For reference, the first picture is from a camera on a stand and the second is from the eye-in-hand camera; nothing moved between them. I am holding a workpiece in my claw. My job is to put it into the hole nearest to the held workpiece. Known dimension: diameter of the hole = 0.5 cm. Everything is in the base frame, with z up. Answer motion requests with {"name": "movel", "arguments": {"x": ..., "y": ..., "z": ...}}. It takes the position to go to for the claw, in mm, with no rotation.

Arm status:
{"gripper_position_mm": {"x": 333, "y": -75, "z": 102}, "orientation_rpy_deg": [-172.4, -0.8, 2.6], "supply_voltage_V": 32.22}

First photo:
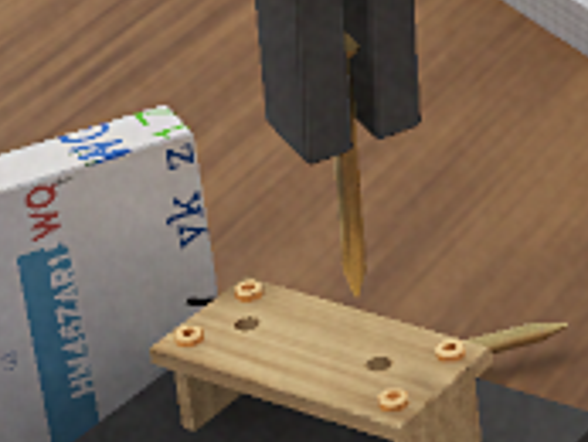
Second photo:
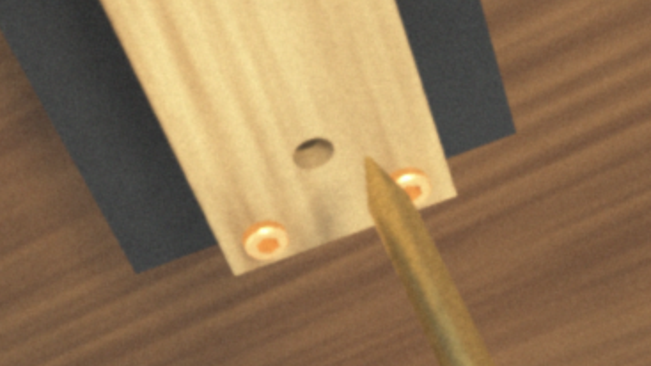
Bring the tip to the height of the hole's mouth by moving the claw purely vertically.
{"name": "movel", "arguments": {"x": 333, "y": -75, "z": 91}}

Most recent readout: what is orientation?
[-172.4, -0.8, 2.6]

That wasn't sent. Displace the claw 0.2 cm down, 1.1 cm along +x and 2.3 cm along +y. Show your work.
Now at {"x": 333, "y": -75, "z": 102}
Move by {"x": 11, "y": 23, "z": -2}
x: 333 + 11 = 344
y: -75 + 23 = -52
z: 102 - 2 = 100
Final answer: {"name": "movel", "arguments": {"x": 344, "y": -52, "z": 100}}
